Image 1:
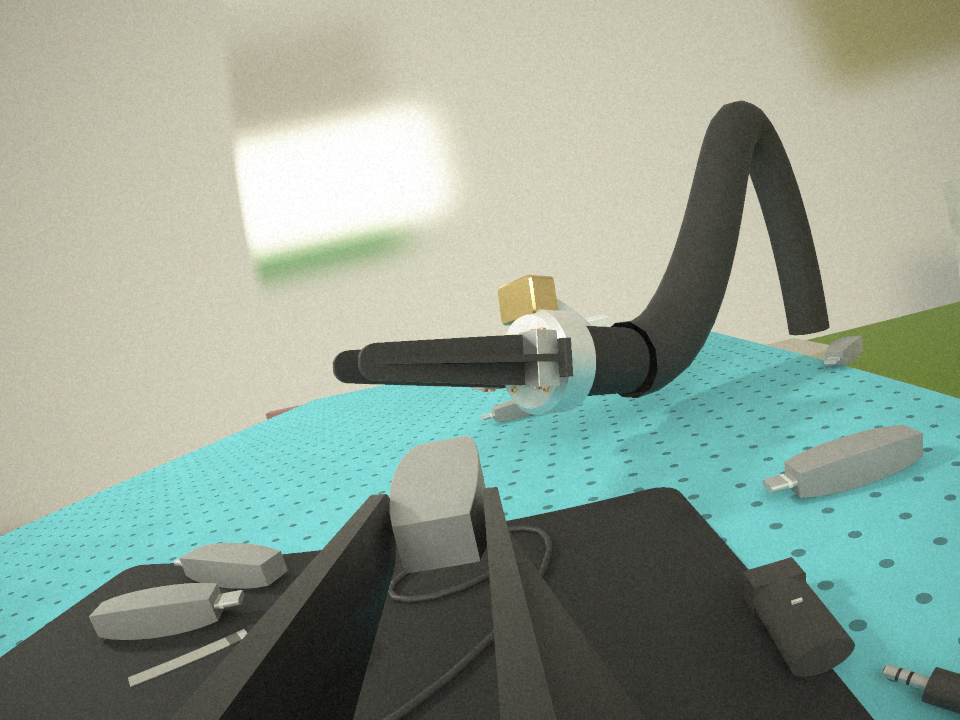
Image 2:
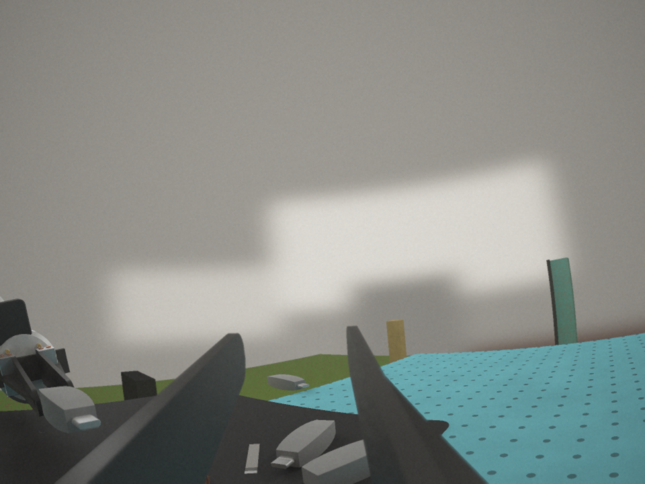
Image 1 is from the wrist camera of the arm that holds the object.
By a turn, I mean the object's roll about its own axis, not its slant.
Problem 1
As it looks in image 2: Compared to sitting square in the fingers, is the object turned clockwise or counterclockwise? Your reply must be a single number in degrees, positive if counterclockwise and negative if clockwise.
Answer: -7
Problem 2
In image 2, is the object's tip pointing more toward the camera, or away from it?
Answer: toward
